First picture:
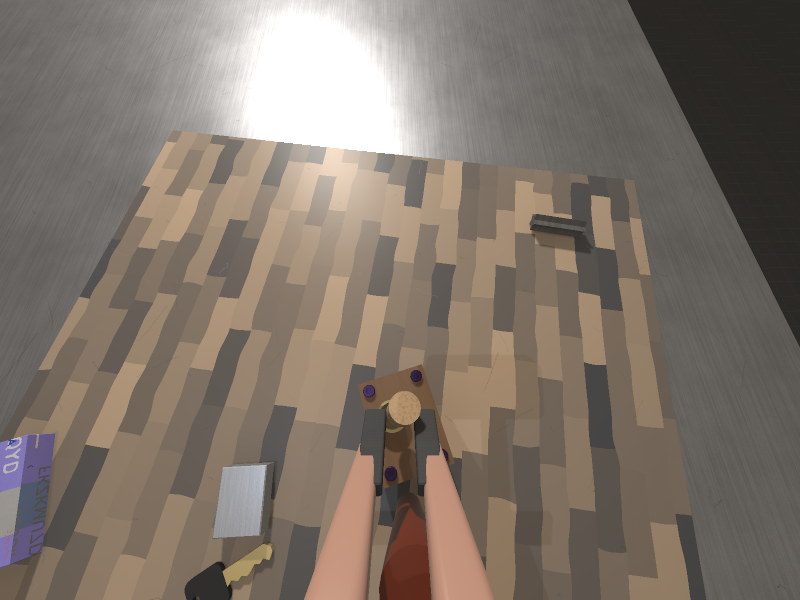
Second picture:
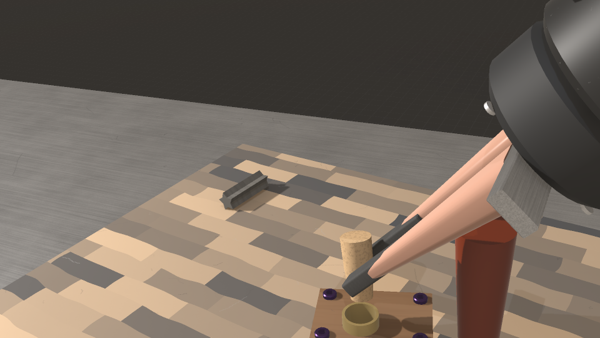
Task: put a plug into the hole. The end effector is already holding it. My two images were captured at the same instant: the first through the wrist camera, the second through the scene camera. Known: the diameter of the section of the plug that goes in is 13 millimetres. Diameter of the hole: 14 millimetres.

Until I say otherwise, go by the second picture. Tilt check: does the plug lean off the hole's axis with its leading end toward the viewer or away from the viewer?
toward

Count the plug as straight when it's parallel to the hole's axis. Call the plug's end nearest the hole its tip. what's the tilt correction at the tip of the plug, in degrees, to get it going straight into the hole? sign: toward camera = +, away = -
-11°

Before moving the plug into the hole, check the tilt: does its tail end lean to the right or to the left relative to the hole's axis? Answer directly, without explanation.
left

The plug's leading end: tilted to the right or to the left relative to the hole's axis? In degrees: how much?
4 degrees right

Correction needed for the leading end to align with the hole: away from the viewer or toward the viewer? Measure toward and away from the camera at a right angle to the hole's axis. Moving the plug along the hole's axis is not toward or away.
toward

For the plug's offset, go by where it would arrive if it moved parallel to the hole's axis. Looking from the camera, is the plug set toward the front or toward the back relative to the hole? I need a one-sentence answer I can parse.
It is set toward the back.
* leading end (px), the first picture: (395, 416)
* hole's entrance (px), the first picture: (392, 415)
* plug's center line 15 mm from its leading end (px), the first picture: (400, 412)
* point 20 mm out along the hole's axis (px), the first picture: (391, 416)
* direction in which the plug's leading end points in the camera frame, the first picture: [-0.14, 0.47, 0.87]
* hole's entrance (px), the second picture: (360, 313)
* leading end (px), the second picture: (361, 297)
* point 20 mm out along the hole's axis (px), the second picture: (359, 277)
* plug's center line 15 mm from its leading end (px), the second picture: (358, 266)
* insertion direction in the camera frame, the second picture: [0.07, 0.89, 0.45]
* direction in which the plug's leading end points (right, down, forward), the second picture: [0.12, 0.95, 0.27]
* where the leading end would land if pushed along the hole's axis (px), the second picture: (362, 310)
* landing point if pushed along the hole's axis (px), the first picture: (396, 416)

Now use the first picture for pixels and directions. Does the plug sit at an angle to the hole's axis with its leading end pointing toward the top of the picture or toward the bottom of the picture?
down
